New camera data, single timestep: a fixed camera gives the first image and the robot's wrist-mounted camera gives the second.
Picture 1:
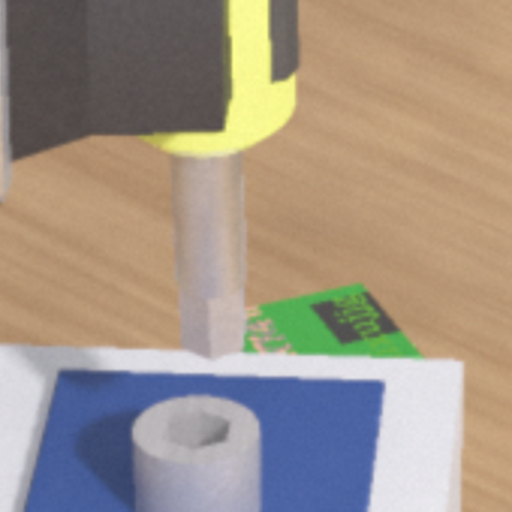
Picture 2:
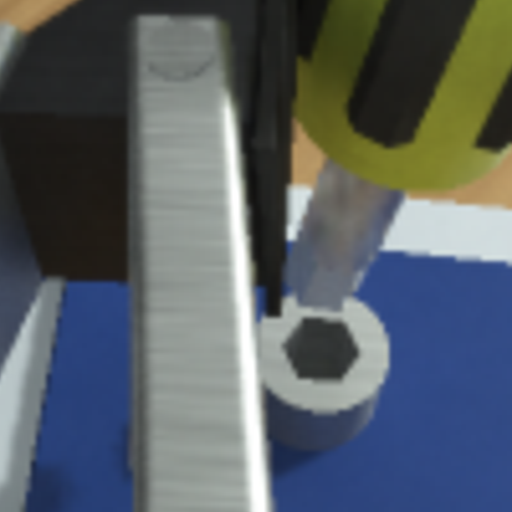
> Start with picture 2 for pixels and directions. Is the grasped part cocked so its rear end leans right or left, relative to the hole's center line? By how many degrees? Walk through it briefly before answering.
Tip at [319, 281]
30 mm back along its center line: [386, 129]
If it were straight, that would be at [351, 124]
The difference has a component of 35.9 px right
At about 10.79 px/mm, that's 35.9 / 10.79 = 3.3 mm
Its rear end leans asin(3.3 / 30) = 6° that way, so its tip points left
Answer: 6 degrees right

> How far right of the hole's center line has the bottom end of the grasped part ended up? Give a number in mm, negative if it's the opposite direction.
-1.8

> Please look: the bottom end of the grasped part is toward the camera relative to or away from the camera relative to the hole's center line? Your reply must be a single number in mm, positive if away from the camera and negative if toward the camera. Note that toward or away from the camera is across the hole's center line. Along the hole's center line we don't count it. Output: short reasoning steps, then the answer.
Picture 2: tip at [319, 281], hole at [321, 349]
Picture 1: tip at [213, 342], hole at [196, 429]
Let g be the gap along the axis, d the offset away from picture 2's camera, and s the offset to the right in picture 2
s ≈ -1.8 mm
In picture 2 it looks 7.2 mm out along the axis: 0.45 g + 0.89 d + 0.01 s = 7.2
In picture 1 it looks 10.8 mm out along the axis: 0.84 g - 0.13 d - 0.52 s = 10.8
Solving: g = 12.1 mm, d = 2.0 mm
Answer: 2.0
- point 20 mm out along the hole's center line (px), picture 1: [192, 292]
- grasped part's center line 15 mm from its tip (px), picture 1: [209, 245]
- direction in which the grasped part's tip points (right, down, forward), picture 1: [-0.02, 0.79, 0.61]
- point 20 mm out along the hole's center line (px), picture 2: [341, 263]
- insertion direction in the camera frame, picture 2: [-0.01, 0.58, 0.81]
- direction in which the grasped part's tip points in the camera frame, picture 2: [-0.12, 0.56, 0.82]
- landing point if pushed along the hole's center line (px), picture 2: [309, 330]
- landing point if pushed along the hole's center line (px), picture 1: [215, 423]

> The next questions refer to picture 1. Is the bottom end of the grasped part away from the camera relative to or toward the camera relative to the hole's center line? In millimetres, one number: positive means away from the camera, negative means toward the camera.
1.3

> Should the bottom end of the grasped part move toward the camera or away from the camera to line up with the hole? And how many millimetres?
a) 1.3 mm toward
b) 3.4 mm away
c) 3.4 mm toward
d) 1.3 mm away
a

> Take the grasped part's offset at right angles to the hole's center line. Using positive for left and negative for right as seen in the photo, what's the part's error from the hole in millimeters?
-2.4 mm

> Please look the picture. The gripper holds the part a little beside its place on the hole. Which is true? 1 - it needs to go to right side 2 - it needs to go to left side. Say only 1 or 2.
2
